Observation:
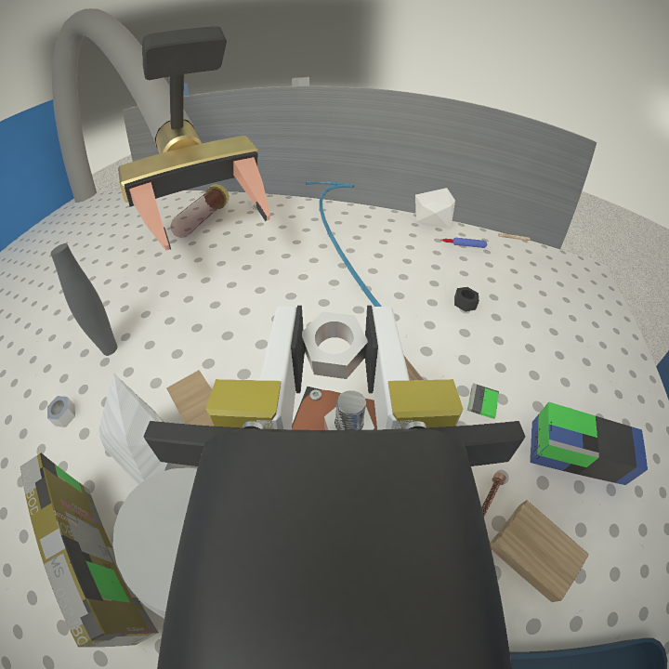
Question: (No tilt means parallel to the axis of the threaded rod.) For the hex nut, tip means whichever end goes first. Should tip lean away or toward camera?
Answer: toward

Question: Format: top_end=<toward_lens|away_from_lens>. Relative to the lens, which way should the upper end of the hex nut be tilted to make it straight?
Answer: top_end=away_from_lens

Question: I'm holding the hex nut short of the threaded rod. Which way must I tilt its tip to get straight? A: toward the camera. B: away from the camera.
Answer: A

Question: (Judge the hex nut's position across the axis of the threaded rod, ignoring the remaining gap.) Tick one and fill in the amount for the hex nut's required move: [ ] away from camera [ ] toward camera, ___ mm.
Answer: Toward camera, 4.8 mm

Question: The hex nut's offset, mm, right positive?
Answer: -7.3 mm
